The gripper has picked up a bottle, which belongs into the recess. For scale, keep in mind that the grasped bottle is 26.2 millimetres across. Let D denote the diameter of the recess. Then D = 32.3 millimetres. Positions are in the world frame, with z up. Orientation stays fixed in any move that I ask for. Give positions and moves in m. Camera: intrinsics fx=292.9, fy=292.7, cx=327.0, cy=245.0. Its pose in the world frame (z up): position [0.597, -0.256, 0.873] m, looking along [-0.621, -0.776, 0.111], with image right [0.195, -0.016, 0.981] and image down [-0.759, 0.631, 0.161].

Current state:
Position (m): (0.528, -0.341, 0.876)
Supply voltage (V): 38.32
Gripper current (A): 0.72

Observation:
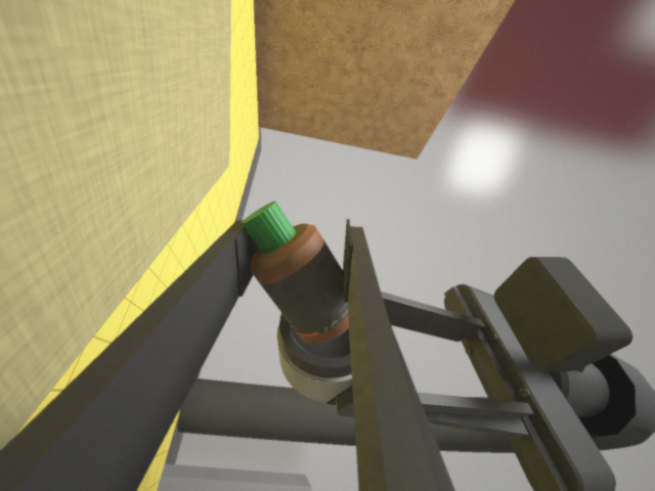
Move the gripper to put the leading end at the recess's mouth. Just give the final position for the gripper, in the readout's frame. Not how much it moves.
(0.520, -0.347, 0.877)
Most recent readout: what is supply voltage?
38.32 V
